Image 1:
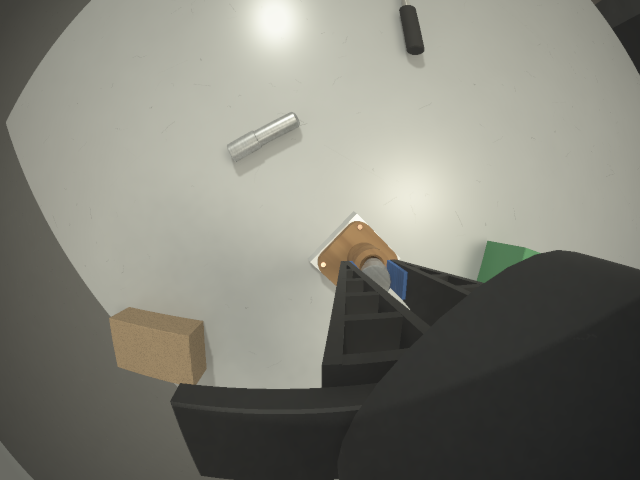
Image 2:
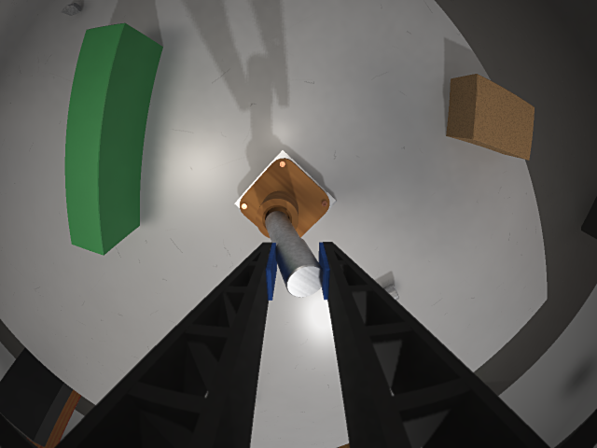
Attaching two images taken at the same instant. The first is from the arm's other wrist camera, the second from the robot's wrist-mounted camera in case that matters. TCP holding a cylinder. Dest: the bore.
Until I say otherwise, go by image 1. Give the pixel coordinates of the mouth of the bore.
(372, 267)
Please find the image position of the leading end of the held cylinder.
(373, 267)
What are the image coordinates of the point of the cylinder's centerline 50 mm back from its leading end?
(374, 279)
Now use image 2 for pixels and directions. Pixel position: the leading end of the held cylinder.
(276, 220)
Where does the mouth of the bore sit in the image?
(277, 219)
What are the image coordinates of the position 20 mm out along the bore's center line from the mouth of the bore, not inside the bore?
(274, 231)
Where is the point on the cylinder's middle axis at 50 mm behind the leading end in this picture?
(300, 271)
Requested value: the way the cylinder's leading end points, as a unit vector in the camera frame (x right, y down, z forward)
[-0.28, -0.42, 0.87]
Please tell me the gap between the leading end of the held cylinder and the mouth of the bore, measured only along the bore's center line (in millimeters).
1.6 mm
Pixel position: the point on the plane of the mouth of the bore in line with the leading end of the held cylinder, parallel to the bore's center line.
(276, 219)
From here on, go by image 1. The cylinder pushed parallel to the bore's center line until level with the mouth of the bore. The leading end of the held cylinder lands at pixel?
(372, 267)
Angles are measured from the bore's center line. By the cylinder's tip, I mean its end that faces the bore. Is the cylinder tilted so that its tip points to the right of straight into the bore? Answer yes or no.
yes
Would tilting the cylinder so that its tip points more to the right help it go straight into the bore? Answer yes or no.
no
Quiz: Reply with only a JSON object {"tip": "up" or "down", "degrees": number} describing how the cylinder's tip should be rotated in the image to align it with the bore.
{"tip": "up", "degrees": 8}
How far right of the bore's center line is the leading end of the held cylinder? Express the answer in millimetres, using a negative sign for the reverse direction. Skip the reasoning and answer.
0.4
